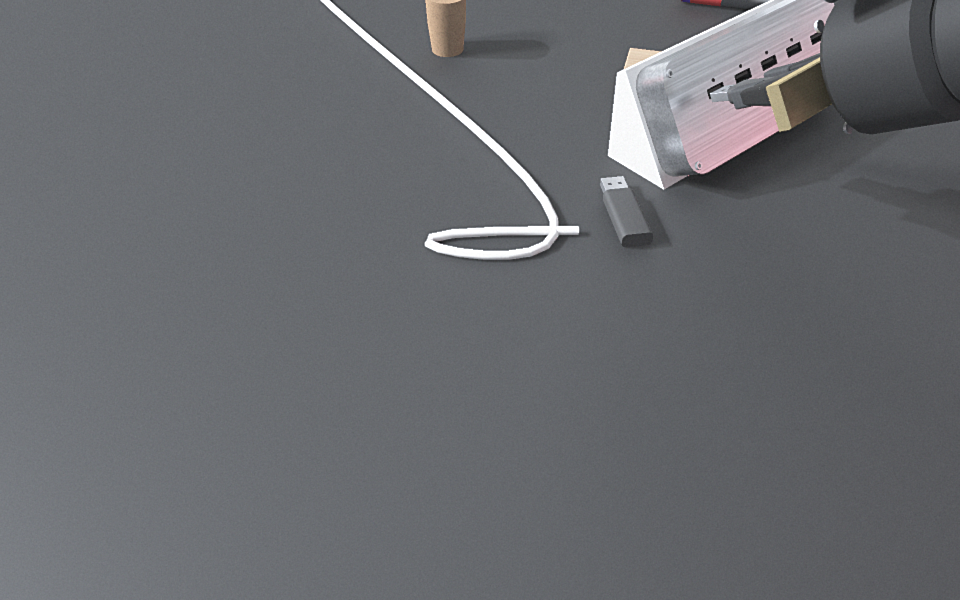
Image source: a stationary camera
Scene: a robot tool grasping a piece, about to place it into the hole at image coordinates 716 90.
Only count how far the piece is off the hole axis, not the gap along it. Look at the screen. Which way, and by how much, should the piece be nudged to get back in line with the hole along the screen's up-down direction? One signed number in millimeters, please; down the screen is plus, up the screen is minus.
-1.9 mm
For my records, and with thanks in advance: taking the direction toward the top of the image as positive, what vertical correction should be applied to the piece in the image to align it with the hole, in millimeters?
+1.9 mm
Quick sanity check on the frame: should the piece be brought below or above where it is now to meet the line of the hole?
Above
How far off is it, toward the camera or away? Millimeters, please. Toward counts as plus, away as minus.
+11.1 mm
